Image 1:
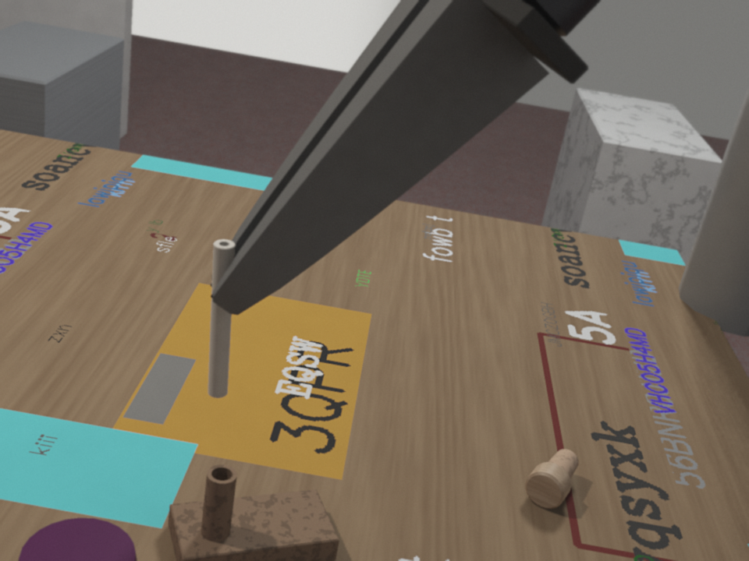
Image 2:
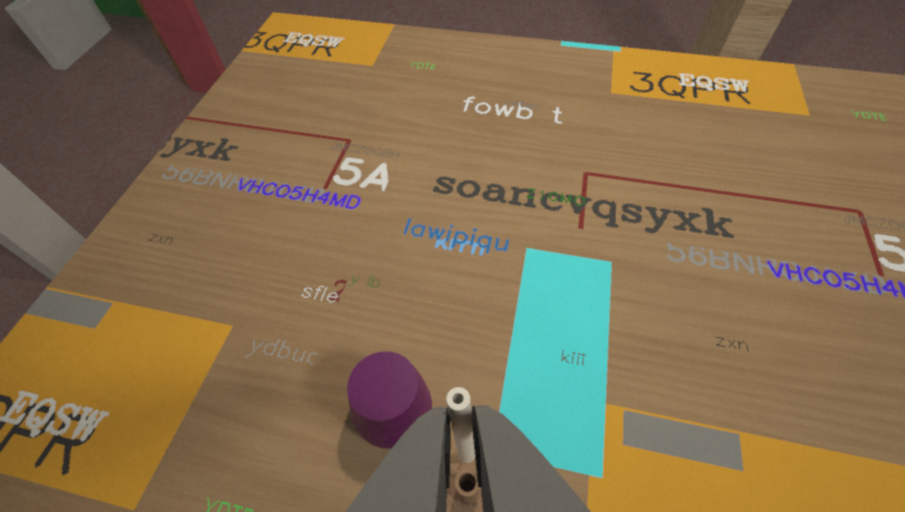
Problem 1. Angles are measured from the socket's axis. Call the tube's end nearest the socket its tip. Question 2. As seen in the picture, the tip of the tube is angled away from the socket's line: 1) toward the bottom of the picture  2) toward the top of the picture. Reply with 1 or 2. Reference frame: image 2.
1

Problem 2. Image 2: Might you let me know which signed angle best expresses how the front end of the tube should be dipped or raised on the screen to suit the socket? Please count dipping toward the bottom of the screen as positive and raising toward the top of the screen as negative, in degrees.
-3°

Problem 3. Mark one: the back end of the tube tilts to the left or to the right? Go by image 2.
left

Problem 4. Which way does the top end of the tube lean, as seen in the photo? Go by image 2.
Left

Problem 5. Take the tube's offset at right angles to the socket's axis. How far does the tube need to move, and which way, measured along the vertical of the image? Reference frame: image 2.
5 mm toward the bottom

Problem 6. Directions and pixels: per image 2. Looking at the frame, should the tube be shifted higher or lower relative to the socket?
Lower

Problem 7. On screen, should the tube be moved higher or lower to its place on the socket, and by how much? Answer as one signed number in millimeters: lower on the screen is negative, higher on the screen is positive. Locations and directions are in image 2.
-5 mm
